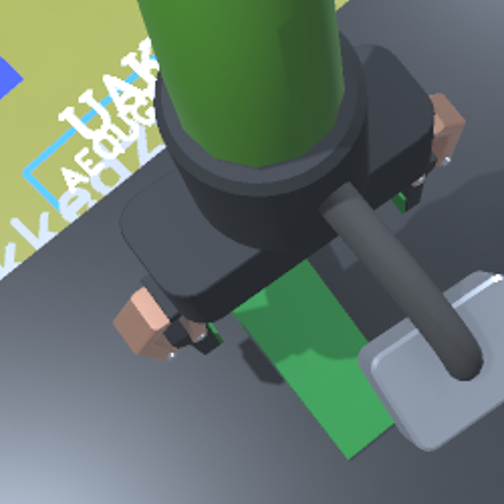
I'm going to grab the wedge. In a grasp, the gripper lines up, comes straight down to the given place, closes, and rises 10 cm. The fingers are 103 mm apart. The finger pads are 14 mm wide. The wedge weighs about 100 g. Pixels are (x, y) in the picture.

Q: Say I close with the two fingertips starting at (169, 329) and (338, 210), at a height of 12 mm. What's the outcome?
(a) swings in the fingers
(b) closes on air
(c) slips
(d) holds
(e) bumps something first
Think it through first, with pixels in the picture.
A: Way in: clear.
The fingers overlap it by 37 mm from their tips.
Width at the pads: 41 mm
Once gripped, the pads press on it head-on.
Weight: about 100 g
Center of mass: (295, 322), 35 mm horizontally from the middle of where it's gripped
The pads can hold that.
Answer: d
